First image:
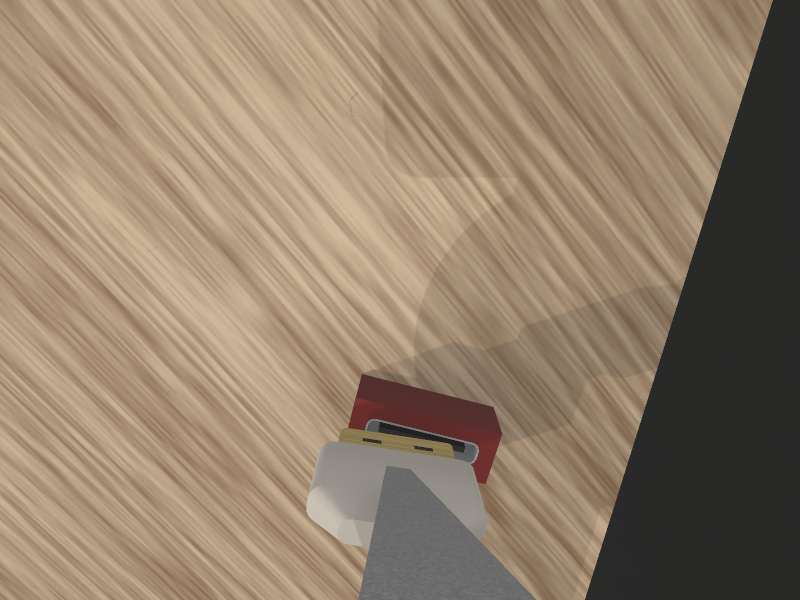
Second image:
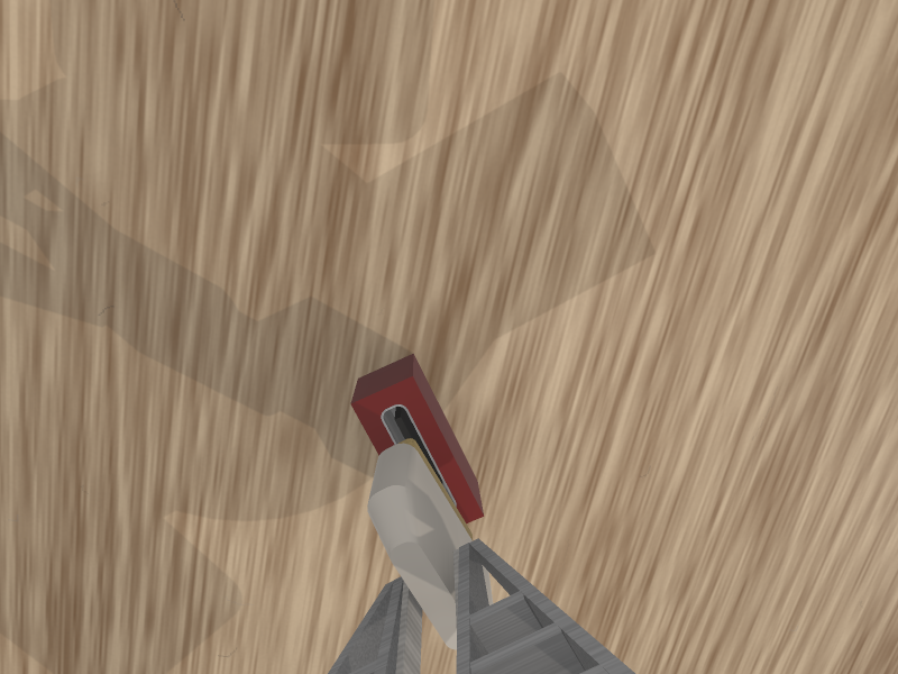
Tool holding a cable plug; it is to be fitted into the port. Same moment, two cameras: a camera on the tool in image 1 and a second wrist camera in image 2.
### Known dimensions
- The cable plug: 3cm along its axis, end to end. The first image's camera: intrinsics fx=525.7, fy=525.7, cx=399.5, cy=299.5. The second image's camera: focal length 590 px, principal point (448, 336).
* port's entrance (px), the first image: (421, 441)
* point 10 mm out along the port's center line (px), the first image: (422, 466)
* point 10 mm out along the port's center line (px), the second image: (419, 489)
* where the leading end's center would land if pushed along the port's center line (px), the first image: (396, 437)
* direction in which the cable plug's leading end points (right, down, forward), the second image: [-0.02, -0.24, 0.97]
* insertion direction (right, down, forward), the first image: [0.03, -0.24, 0.97]
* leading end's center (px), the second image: (434, 492)

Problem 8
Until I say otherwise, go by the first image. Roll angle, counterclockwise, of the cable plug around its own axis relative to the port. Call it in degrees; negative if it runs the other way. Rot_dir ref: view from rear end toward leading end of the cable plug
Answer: +4

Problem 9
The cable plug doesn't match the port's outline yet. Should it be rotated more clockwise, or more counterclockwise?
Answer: It should be rotated more clockwise.

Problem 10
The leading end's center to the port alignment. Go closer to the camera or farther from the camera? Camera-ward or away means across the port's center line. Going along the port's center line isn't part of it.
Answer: farther
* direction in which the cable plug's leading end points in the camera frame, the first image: [-0.02, -0.24, 0.97]
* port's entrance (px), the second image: (419, 462)

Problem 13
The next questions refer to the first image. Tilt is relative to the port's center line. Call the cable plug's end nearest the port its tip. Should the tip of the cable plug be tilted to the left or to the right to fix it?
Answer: The tip should be tilted to the right.

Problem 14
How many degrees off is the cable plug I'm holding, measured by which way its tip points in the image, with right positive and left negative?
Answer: -3°
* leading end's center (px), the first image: (395, 443)
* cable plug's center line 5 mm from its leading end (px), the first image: (396, 456)
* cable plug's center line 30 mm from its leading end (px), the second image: (433, 596)
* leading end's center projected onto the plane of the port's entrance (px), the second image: (434, 484)

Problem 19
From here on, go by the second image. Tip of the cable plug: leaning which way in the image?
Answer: Right
